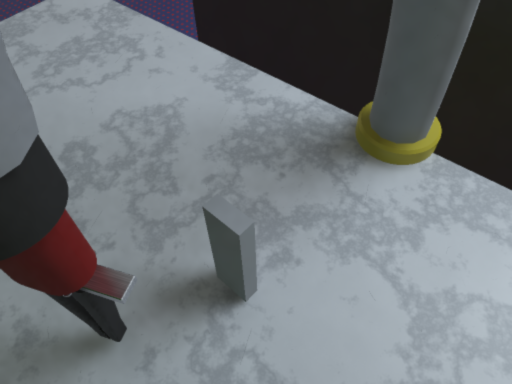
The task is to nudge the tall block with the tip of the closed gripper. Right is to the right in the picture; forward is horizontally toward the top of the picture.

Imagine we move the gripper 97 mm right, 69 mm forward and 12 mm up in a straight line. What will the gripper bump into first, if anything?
The tall block
